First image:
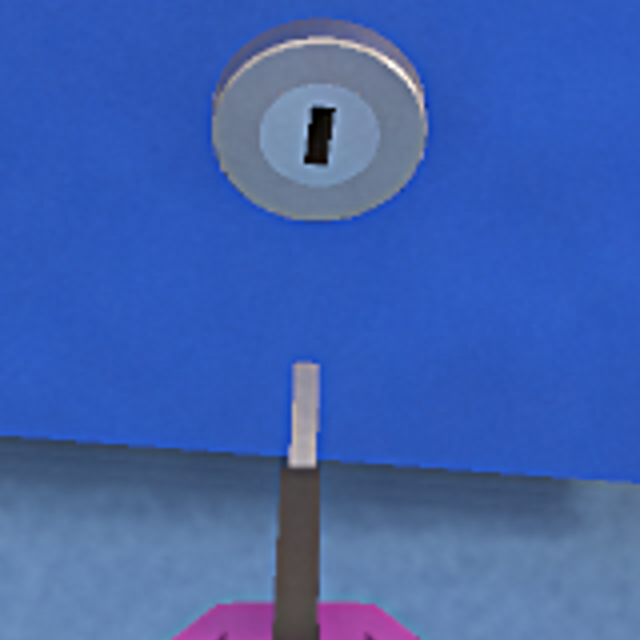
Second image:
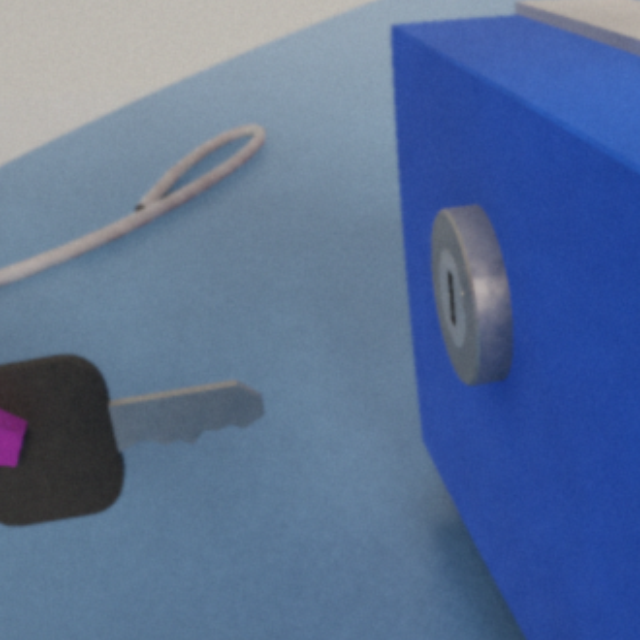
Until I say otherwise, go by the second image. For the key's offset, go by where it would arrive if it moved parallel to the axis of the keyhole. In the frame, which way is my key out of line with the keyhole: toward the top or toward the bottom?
bottom

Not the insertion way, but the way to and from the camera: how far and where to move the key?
4.7 mm closer to the camera

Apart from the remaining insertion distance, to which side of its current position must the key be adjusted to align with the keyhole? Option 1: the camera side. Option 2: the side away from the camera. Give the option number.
1

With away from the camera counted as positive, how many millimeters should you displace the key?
-4.7 mm
